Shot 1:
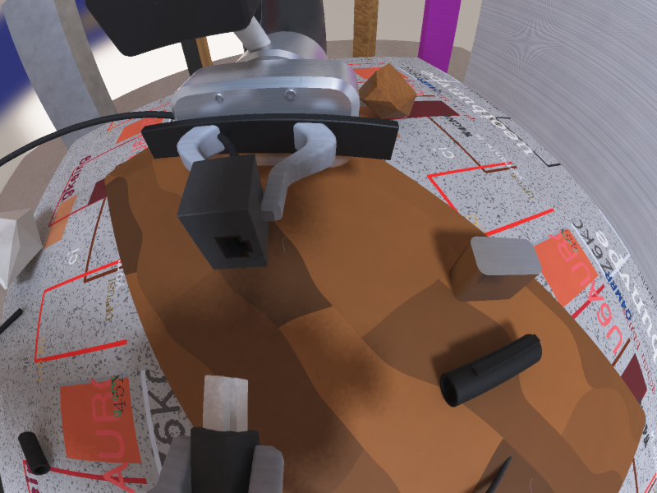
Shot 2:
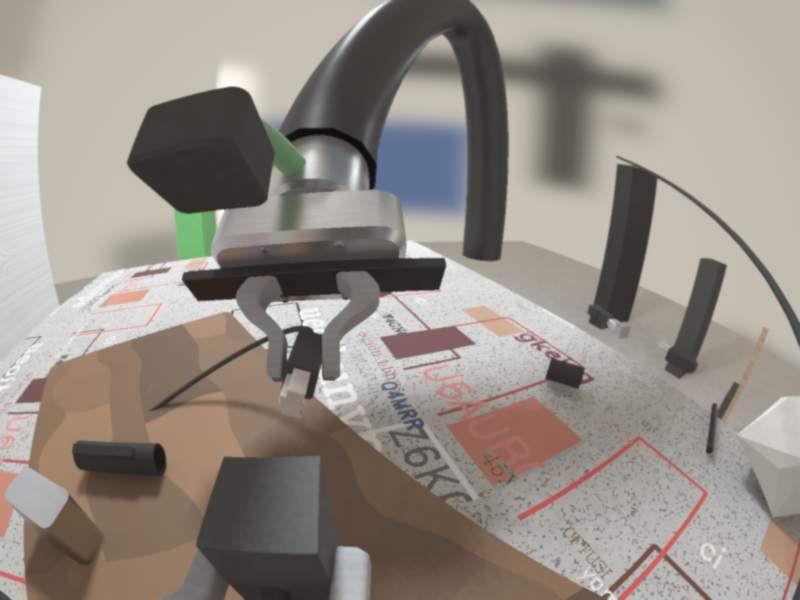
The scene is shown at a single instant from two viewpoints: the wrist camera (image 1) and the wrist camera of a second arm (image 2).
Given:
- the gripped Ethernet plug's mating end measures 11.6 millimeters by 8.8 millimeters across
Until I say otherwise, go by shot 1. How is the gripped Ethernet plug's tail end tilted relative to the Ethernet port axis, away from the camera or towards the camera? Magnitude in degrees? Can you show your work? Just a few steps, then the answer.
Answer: Leading end at (227, 378)
30 mm back along its center line: (226, 479)
If it were straight, that would be at (233, 479)
The difference has a component of 0.3 px towards the camera
At about 1.01 px/mm, that's 0.3 / 1.01 = 0.3 mm
Its tail end leans asin(0.3 / 30) = 1° that way, so its leading end points away from the camera
So: Towards, 1°
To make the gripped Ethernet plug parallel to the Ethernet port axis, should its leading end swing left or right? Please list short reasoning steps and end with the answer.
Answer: Leading end at (227, 378)
30 mm back along its center line: (226, 479)
If it were straight, that would be at (233, 479)
The difference has a component of 6.4 px left
At about 3.64 px/mm, that's 6.4 / 3.64 = 1.8 mm
Its tail end leans asin(1.8 / 30) = 3° that way, so its leading end points right
So: Left
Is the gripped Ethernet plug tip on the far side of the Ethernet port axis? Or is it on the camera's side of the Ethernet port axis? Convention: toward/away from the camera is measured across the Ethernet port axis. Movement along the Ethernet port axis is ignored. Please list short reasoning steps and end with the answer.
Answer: Shot 1: leading end at (227, 378), Ethernet port at (232, 247)
Shot 2: leading end at (293, 404), Ethernet port at (283, 507)
Let g be the gap along the axis, d the offset away from shot 1's camera, and s the offset to the right in shot 1
s ≈ 0.2 mm
In shot 1 it looks 36.4 mm out along the axis: 0.86 g + 0.51 d = 36.4
In shot 2 it looks 37.1 mm out along the axis: 0.82 g - 0.47 d - 0.33 s = 37.1
Solving: g = 43.9 mm, d = -2.6 mm
So: Camera's side
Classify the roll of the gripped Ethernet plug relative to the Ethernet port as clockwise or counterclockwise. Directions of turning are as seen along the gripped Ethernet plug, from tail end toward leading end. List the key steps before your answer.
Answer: Across its leading end, its midline runs from (215, 377) to (239, 378)
Matched to the Ethernet port, that would run from (212, 376) to (242, 379)
So it's rolled about 19° counterclockwise
So: Counterclockwise
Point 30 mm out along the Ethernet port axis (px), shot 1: (226, 333)
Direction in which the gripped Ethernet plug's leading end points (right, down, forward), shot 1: [-0.03, -0.86, 0.51]
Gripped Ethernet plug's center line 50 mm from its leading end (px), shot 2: (310, 341)
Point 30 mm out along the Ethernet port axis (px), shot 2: (293, 434)
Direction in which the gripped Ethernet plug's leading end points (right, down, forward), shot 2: [0.09, 0.37, -0.92]
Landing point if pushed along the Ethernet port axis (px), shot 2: (277, 502)
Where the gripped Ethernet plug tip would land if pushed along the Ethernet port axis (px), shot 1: (233, 243)
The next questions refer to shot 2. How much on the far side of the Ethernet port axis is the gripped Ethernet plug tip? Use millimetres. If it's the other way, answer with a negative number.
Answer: -2.0
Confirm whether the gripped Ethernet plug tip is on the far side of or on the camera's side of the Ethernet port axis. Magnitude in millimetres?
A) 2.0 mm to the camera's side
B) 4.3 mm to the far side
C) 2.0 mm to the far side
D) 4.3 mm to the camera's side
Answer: A
